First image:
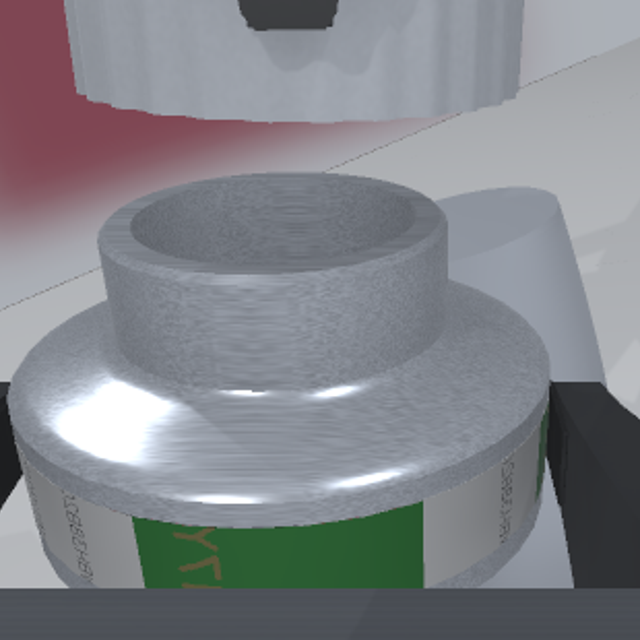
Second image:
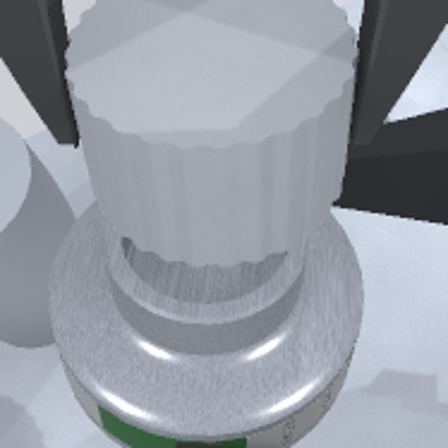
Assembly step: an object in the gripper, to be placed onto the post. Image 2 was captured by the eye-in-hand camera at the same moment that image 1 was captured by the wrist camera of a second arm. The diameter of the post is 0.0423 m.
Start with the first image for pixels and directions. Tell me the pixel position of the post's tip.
(275, 215)
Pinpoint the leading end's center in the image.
(303, 85)
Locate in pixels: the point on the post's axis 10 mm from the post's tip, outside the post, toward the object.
(268, 132)
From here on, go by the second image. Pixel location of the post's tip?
(205, 228)
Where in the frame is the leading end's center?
(217, 162)
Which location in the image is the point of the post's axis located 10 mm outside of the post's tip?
(205, 198)
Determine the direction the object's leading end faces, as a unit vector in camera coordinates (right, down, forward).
[0.04, 0.70, 0.71]
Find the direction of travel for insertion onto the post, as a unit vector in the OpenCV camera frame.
[0.00, 0.68, 0.73]
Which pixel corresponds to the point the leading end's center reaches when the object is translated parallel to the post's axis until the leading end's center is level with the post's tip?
(216, 211)
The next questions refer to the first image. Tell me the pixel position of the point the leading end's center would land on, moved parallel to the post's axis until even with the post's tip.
(312, 220)
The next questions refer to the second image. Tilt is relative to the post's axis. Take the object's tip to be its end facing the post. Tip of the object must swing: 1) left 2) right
1
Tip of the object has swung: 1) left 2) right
2
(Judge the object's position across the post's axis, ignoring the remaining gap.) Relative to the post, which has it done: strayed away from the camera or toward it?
away
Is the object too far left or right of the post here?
right
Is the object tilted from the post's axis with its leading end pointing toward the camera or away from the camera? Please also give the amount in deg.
Toward, 2 degrees
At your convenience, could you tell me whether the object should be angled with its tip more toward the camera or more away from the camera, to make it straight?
Away
